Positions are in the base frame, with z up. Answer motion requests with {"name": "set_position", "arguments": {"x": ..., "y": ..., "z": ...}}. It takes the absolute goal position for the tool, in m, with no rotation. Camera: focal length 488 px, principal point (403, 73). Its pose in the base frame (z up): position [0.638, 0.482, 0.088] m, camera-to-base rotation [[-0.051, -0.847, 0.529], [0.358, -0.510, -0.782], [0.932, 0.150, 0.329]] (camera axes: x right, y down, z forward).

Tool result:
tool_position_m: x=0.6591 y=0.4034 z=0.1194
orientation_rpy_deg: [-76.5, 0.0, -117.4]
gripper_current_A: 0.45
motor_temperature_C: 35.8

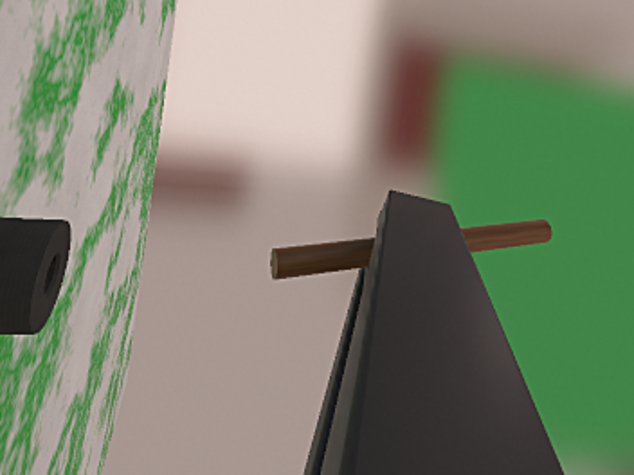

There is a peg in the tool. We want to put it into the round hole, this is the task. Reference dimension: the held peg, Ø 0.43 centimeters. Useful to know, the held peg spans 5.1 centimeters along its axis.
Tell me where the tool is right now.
x=0.6591 y=0.4034 z=0.1194
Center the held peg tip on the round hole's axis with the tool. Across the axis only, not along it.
{"name": "set_position", "arguments": {"x": 0.6579, "y": 0.3998, "z": 0.1194}}
